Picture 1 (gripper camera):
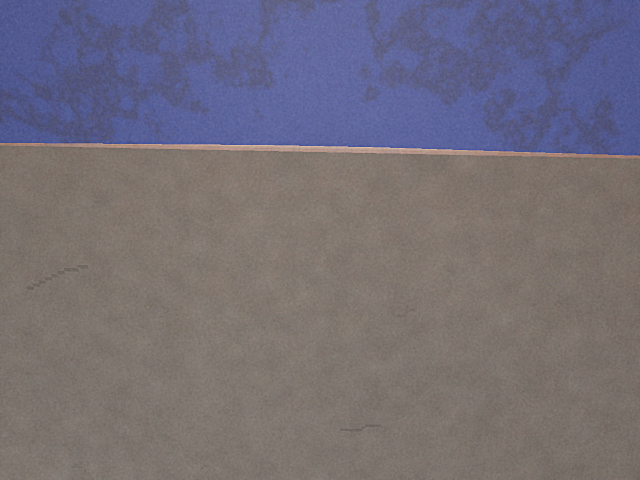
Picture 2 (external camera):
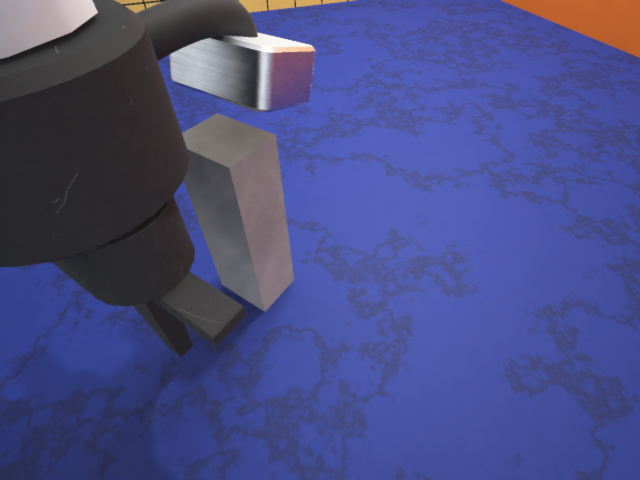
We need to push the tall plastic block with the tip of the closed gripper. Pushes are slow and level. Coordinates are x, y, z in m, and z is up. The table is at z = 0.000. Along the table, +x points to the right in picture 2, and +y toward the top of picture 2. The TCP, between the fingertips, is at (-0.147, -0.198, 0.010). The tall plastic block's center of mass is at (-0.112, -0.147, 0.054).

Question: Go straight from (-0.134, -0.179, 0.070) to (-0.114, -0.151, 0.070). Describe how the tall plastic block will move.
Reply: It starts to tip over.
